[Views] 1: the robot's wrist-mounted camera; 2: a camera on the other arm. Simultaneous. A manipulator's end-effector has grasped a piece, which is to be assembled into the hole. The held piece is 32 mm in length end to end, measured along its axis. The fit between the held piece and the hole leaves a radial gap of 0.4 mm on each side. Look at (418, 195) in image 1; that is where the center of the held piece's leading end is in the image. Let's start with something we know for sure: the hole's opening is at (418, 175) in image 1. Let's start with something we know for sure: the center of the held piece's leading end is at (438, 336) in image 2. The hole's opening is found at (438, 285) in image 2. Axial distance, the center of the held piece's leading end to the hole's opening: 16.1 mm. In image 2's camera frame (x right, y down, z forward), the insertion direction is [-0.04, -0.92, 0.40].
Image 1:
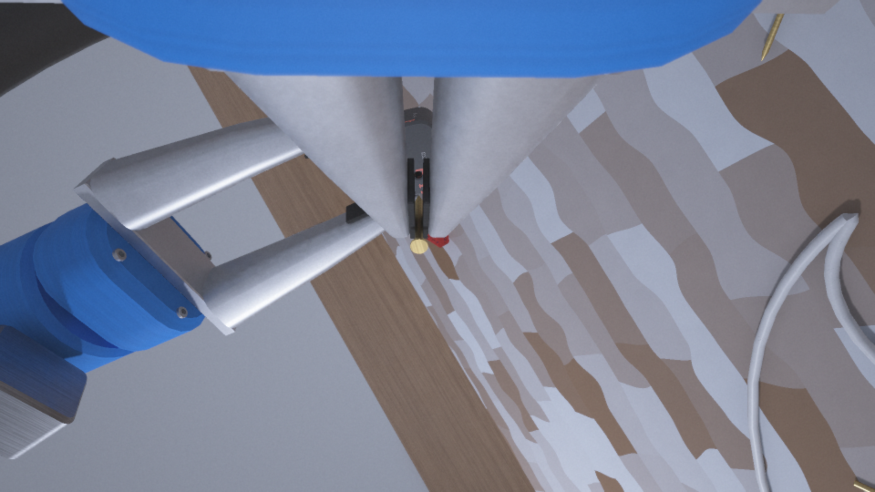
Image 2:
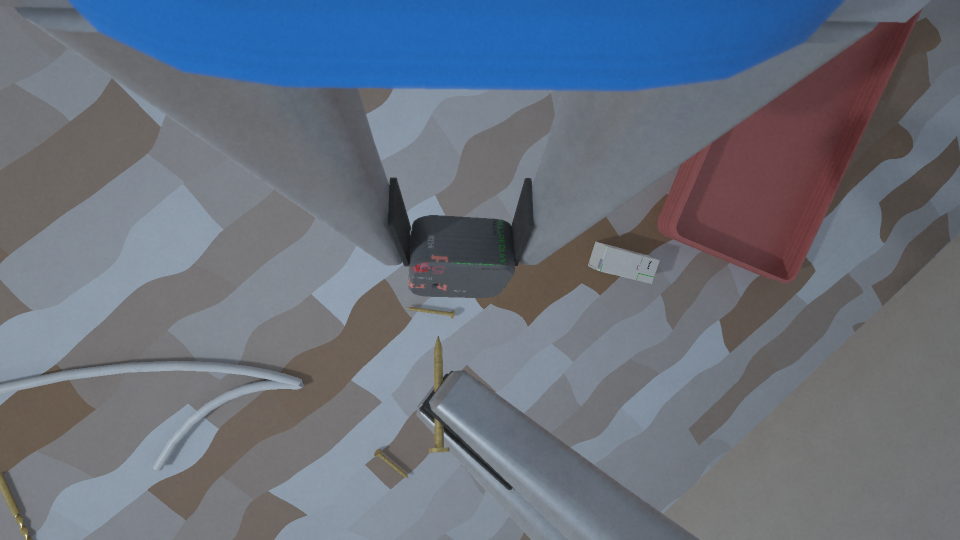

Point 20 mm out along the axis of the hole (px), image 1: (418, 200)
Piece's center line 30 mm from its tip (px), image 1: (419, 242)
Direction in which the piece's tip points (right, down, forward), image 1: [-0.04, -0.58, 0.82]
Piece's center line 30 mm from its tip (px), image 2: (439, 442)
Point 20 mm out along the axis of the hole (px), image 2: (438, 348)
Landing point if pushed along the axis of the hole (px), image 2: (437, 285)
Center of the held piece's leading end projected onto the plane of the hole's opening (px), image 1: (418, 175)
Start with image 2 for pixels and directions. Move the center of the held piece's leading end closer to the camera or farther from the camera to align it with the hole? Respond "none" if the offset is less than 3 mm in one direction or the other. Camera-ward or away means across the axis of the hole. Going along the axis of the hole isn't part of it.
none
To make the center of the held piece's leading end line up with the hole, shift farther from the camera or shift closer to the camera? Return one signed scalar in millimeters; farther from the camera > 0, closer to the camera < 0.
-0.1
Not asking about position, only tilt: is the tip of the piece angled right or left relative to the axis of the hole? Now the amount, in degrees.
0°
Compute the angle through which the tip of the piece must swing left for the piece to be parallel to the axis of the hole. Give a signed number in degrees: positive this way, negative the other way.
0
